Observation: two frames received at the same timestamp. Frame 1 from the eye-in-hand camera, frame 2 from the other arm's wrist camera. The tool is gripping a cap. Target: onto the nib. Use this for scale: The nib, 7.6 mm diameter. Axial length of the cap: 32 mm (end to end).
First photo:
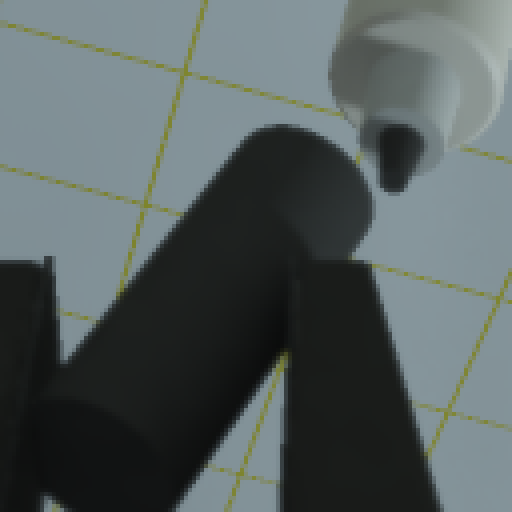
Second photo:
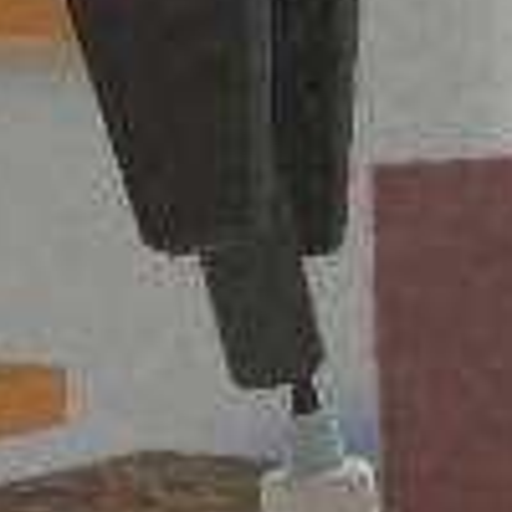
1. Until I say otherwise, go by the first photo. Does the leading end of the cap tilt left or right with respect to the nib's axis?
right

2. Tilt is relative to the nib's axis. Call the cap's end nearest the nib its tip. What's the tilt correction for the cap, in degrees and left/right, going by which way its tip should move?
15° left

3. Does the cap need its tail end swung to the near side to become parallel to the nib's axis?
yes
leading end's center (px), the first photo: [304, 187]
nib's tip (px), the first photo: [392, 182]
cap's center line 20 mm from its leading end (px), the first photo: [181, 352]
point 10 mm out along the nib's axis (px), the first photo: [372, 266]
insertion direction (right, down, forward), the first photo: [0.15, -0.54, 0.83]
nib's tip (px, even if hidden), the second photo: [301, 373]
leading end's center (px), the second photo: [279, 369]
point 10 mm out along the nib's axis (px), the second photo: [290, 295]
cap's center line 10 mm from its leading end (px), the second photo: [260, 294]
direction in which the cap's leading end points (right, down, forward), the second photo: [0.19, 0.94, 0.27]
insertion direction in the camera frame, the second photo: [0.14, 0.99, 0.01]
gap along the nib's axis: 1.7 mm
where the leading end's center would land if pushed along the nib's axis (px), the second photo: [281, 382]
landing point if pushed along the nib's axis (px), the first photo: [308, 173]

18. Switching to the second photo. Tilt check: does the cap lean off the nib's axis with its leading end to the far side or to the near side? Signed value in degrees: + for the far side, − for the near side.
14

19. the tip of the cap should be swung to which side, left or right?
left

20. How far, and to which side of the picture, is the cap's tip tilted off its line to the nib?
6° to the right
